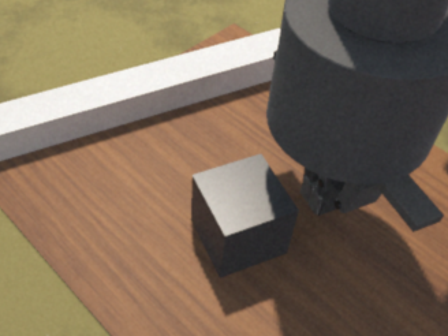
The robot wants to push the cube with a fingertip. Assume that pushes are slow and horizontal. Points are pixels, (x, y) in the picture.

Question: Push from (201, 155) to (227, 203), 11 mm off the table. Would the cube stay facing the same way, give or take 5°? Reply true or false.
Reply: true
